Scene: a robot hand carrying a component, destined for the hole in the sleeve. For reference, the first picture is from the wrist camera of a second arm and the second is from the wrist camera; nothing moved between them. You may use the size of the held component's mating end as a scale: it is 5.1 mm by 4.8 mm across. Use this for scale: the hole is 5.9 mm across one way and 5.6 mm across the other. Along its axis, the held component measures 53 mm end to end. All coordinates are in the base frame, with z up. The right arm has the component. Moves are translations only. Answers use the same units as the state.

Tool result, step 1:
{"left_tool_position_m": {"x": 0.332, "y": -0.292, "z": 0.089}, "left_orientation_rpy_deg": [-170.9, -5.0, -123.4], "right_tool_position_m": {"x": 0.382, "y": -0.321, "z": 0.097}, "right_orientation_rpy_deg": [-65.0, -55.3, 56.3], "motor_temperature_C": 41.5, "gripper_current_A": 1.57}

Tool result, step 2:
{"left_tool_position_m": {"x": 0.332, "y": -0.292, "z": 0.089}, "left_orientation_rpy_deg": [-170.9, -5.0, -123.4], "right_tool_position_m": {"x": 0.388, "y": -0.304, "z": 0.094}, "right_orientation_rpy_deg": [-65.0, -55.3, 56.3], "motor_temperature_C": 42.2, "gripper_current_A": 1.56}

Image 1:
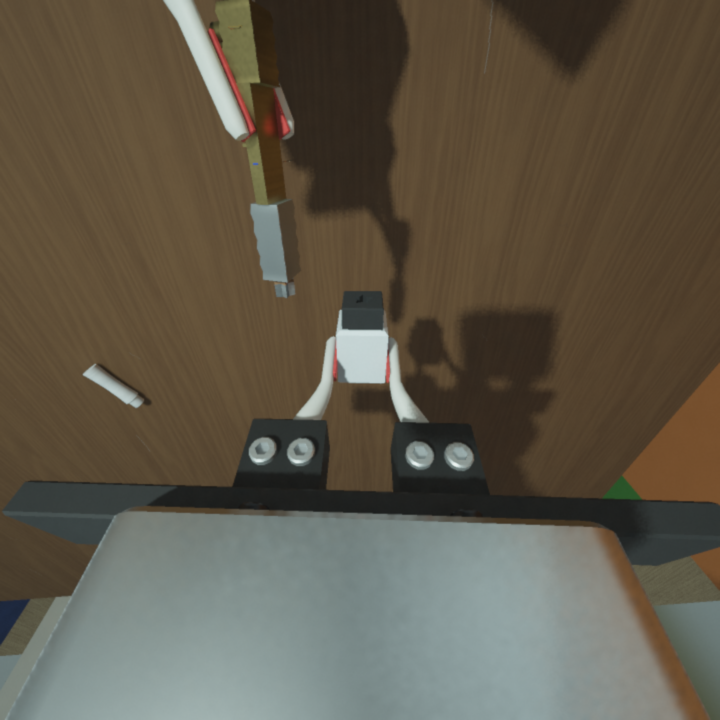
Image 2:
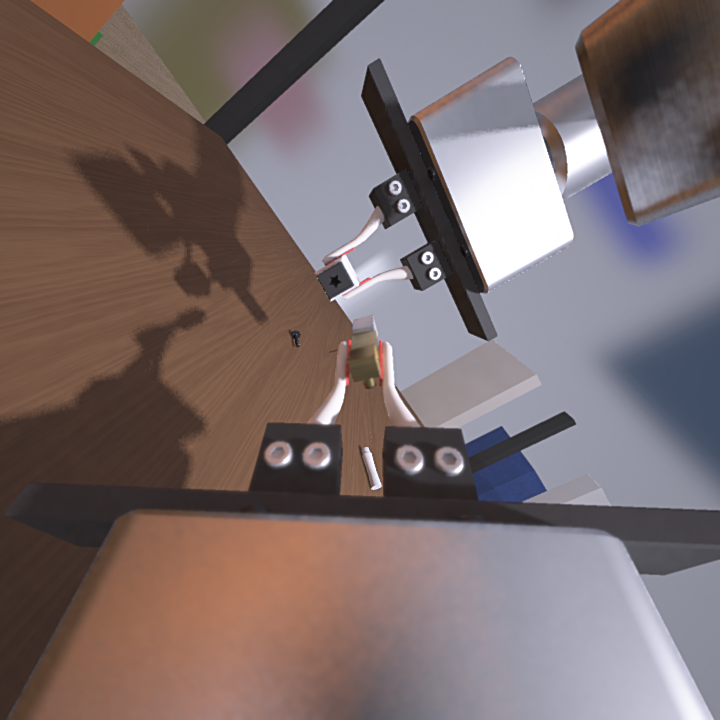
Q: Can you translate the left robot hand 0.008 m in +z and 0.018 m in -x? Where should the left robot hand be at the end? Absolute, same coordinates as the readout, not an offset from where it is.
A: {"x": 0.314, "y": -0.292, "z": 0.097}
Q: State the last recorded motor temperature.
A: 42.2 C
